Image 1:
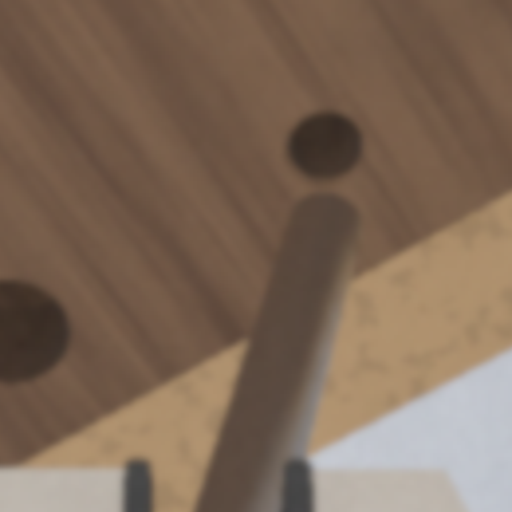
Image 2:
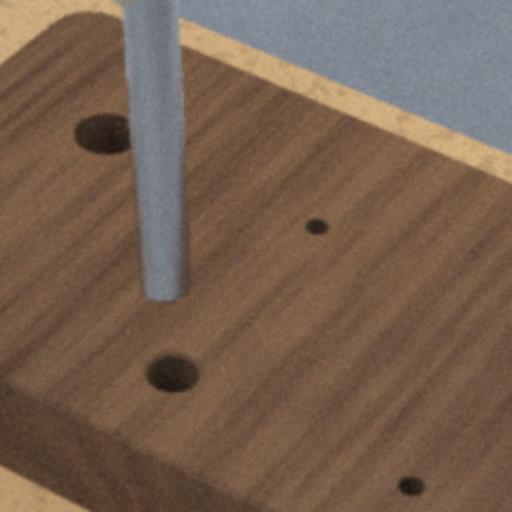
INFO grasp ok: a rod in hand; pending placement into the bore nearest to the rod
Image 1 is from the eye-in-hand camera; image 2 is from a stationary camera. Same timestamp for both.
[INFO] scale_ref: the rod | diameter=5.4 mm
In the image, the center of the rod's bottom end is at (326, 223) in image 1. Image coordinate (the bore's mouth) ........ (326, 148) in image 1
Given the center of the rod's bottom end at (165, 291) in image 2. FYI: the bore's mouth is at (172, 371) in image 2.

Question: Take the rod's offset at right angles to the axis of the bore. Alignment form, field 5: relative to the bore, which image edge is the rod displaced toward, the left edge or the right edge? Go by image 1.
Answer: Left edge
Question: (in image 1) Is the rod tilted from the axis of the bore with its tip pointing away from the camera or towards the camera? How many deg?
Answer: Away, 4 degrees
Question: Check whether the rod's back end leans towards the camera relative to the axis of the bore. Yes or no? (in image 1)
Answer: Yes
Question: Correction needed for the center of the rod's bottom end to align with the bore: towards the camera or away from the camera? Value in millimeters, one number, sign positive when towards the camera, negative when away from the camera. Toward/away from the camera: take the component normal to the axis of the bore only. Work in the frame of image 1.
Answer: 0.4
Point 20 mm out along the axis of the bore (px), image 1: (348, 278)
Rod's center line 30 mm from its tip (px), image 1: (261, 446)
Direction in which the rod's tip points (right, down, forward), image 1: [0.18, -0.50, 0.85]
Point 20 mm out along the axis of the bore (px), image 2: (175, 226)
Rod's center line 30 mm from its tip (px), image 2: (151, 17)
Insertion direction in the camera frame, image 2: [-0.05, 0.67, 0.74]
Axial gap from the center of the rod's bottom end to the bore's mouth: 11.0 mm
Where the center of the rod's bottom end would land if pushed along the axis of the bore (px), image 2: (164, 368)
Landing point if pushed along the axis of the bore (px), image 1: (315, 155)
